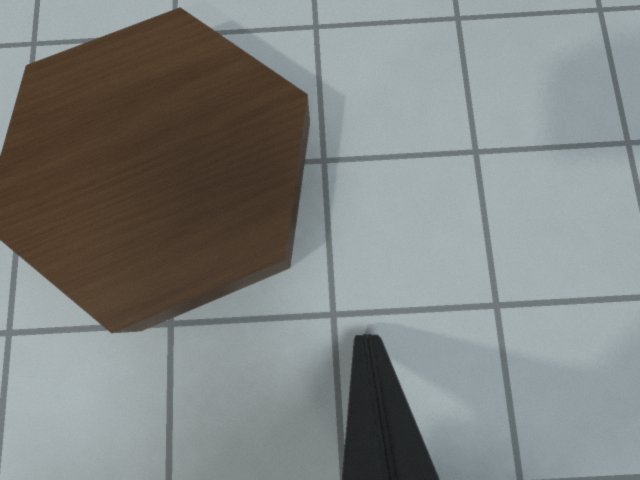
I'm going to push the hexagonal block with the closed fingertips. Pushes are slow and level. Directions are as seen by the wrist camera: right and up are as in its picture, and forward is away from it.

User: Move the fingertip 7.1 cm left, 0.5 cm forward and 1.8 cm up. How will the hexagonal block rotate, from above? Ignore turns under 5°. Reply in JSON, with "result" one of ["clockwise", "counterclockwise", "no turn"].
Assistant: {"result": "clockwise"}

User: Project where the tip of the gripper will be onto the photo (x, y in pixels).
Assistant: (94, 268)

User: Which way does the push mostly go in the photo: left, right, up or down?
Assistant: left

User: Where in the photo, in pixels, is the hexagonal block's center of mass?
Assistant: (160, 168)
